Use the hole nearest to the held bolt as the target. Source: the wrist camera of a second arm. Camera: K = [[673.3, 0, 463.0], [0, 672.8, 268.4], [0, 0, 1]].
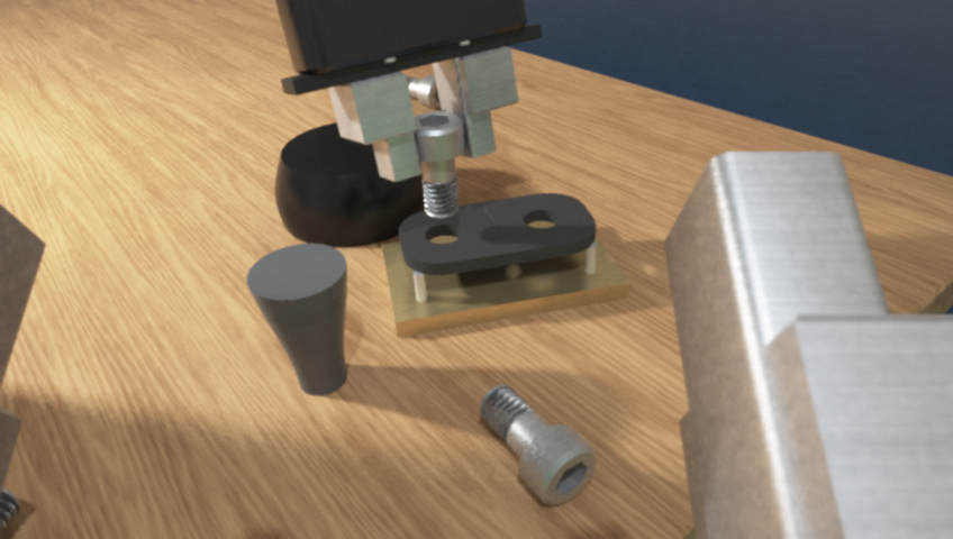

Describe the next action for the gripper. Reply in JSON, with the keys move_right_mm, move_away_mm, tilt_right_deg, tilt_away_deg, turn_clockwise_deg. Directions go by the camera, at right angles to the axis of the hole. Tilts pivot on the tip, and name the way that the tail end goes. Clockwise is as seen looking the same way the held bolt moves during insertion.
{"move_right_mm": -0.4, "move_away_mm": 0.1, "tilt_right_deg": 0, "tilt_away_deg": 0, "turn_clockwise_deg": 0}

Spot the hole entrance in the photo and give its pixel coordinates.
(443, 233)

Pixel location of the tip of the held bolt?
(442, 210)

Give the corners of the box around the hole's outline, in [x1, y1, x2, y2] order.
[425, 224, 461, 243]

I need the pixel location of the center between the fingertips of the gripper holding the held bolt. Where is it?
(438, 163)

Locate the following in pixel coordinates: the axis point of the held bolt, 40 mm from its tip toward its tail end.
(434, 130)

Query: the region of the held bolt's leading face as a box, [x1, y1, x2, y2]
[426, 202, 457, 218]

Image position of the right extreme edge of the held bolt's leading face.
(457, 209)

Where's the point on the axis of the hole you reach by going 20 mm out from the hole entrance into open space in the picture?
(440, 197)

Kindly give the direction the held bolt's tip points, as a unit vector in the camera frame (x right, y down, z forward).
[0.06, 0.82, 0.57]

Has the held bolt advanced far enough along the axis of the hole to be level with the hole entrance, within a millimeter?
no

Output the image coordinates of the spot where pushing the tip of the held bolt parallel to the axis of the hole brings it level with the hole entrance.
(444, 233)

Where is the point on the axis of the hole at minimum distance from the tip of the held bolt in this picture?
(441, 210)

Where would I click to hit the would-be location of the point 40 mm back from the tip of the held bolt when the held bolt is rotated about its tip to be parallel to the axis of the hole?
(435, 130)
